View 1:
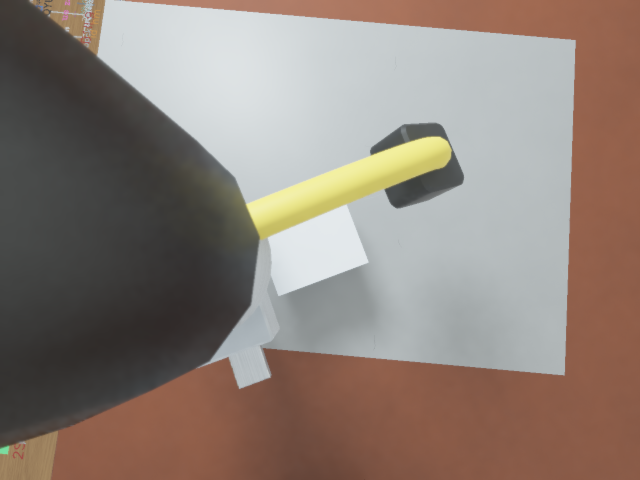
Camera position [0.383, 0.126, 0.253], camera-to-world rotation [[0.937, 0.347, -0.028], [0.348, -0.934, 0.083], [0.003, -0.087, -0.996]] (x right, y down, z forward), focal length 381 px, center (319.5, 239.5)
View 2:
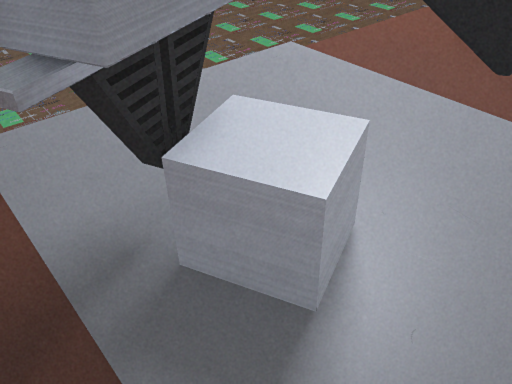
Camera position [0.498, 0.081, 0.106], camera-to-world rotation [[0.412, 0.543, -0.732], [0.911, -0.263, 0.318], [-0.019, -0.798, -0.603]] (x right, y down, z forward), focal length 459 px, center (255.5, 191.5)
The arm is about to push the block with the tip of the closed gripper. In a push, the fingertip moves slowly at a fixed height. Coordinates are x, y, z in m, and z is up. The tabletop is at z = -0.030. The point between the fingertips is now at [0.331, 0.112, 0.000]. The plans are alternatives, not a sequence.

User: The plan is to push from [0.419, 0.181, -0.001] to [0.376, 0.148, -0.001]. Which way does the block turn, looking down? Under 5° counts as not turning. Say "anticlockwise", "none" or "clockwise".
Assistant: none

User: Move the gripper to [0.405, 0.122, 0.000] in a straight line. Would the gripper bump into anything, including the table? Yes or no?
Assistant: Yes

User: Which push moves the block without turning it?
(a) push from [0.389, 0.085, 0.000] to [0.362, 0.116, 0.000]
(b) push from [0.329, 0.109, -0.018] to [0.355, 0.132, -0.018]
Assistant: (b)

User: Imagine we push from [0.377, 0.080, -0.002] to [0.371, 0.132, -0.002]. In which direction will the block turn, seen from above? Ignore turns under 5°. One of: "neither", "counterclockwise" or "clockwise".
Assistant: clockwise

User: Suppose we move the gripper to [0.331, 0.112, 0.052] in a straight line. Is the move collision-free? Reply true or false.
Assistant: true

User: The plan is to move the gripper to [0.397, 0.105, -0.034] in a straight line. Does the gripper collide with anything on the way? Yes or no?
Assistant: Yes
